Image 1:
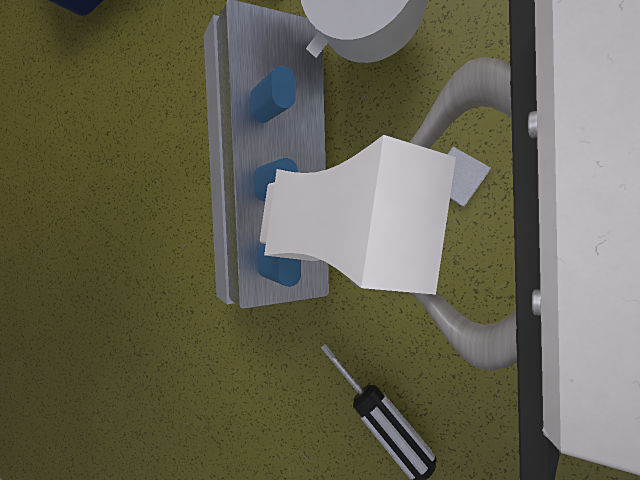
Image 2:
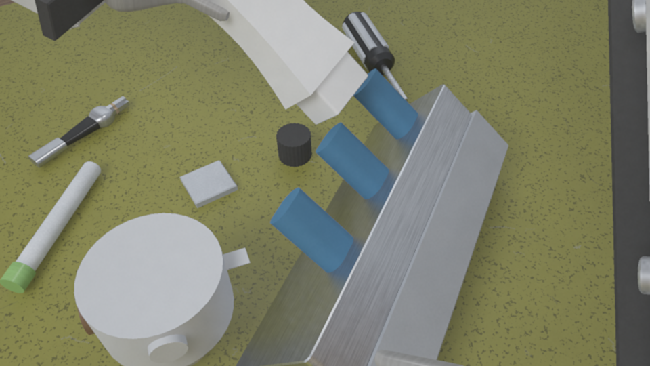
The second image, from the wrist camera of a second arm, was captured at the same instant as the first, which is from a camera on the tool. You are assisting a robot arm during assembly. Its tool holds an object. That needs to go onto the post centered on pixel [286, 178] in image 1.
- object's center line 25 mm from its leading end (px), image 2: [303, 58]
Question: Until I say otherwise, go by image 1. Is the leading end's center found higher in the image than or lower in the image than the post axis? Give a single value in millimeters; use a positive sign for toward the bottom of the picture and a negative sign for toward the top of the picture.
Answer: 17
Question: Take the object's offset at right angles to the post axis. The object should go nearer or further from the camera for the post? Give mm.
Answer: Further, 6 mm.
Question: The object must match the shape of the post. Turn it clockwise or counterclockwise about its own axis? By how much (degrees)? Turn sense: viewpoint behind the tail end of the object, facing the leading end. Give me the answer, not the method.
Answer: counterclockwise, 11 degrees
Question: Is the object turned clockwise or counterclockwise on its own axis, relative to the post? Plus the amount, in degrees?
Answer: clockwise, 11 degrees
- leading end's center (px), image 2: [342, 100]
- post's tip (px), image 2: [328, 137]
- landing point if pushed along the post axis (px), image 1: [279, 216]
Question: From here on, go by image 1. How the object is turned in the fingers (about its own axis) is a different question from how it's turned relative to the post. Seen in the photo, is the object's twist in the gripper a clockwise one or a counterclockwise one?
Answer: It's a clockwise twist.
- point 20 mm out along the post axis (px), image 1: [305, 174]
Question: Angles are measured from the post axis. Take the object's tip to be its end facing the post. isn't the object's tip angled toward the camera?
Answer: no
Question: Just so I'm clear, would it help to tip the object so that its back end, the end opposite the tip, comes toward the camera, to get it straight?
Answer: No
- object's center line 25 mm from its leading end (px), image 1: [306, 216]
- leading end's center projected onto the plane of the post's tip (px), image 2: [350, 108]
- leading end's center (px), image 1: [283, 216]
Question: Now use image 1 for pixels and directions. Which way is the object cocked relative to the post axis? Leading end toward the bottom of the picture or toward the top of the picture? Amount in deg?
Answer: 0 degrees
